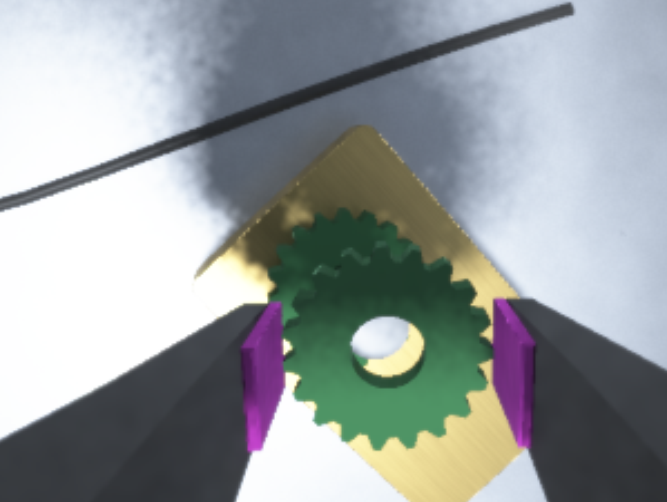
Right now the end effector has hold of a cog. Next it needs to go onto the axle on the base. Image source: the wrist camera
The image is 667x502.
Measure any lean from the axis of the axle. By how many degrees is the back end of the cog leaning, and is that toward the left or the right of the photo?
12°, toward the left.
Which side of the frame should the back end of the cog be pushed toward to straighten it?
Right
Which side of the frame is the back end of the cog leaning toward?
Left
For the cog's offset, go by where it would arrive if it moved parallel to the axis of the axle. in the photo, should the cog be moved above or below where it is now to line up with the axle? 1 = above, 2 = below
1
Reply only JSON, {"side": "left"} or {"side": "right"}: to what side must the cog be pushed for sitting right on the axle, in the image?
{"side": "left"}
